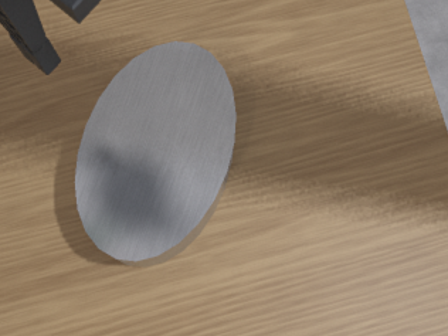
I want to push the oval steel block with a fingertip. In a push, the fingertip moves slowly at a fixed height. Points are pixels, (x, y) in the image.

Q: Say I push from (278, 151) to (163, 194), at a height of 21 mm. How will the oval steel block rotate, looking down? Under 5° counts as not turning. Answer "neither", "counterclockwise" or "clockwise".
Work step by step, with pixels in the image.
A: In the image, it goes mostly left.
The center of mass is at (159, 158).
The push's line passes below the center of mass.
Pushing left, below the center of mass, turns it clockwise.
Answer: clockwise
